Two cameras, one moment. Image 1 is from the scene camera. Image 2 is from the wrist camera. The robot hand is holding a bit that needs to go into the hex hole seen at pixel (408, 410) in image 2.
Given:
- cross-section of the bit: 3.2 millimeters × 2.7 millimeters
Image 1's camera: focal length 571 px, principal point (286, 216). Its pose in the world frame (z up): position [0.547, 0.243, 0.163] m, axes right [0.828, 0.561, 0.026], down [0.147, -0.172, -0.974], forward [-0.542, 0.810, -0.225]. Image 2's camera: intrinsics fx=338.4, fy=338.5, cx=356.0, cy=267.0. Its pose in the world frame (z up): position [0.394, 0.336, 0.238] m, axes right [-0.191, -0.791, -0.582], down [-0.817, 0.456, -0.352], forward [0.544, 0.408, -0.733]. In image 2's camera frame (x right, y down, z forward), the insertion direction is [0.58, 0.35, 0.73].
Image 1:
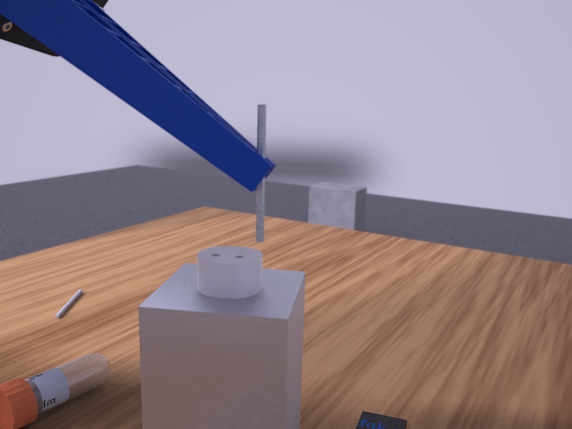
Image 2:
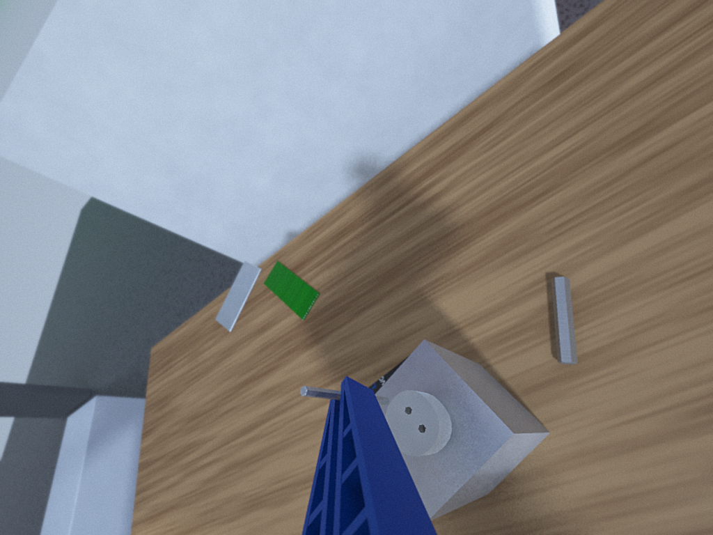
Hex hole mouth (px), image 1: (238, 256)
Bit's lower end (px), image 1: (259, 241)
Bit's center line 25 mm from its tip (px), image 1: (260, 176)
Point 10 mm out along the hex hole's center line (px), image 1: (239, 231)
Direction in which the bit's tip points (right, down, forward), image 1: [-0.03, 0.97, 0.22]
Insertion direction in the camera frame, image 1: [-0.03, 0.97, 0.22]
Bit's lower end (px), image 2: (386, 401)
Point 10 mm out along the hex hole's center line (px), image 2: (396, 409)
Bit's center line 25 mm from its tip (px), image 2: (351, 397)
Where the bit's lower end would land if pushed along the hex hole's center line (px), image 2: (393, 402)
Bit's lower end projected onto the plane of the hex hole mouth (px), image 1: (259, 255)

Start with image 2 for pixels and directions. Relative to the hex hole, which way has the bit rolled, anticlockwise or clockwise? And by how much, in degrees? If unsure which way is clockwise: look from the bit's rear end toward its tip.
Unclear from this view: somewhere between 26.0° clockwise and 6.0° anticlockwise. A closer look or another angle would help.

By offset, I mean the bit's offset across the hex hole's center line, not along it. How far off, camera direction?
7.5 mm too far from the camera.

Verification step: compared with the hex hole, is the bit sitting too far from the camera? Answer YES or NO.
YES

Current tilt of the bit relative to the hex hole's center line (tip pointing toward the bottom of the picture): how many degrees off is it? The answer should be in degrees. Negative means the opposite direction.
0.0
